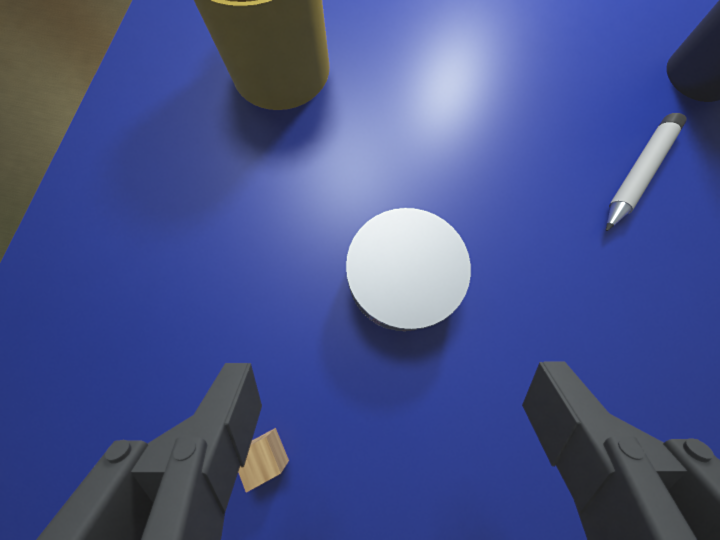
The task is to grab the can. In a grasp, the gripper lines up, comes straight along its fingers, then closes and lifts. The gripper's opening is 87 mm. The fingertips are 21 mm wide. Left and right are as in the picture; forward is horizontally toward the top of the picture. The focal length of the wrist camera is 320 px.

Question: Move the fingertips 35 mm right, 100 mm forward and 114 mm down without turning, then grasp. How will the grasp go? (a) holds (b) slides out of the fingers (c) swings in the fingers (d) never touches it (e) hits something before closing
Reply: e
